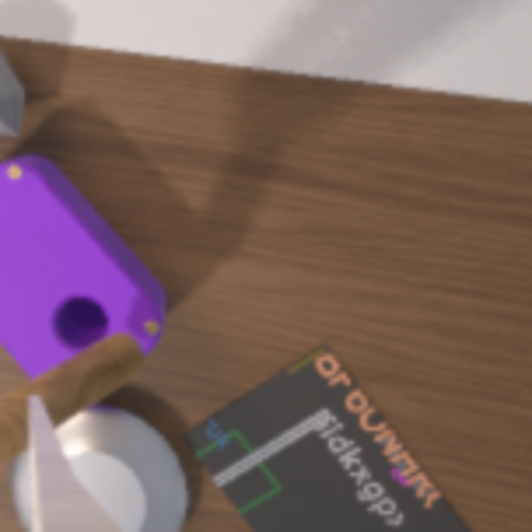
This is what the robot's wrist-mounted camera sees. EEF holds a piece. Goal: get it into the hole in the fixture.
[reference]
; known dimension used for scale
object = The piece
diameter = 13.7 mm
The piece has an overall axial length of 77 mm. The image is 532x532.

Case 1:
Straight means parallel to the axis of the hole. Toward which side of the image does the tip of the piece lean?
Right

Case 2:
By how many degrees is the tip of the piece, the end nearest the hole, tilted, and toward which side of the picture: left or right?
21° to the right

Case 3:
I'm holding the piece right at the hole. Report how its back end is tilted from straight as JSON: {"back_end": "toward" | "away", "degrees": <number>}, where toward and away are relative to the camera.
{"back_end": "away", "degrees": 9}

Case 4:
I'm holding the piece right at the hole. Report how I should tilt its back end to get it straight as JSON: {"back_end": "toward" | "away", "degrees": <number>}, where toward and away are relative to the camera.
{"back_end": "toward", "degrees": 9}

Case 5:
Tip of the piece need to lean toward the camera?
No

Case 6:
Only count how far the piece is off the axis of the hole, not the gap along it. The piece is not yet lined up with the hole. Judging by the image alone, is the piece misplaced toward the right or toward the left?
Toward the right

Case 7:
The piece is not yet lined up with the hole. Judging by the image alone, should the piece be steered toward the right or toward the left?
Toward the left

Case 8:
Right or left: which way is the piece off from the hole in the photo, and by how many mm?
Right, 14.9 mm
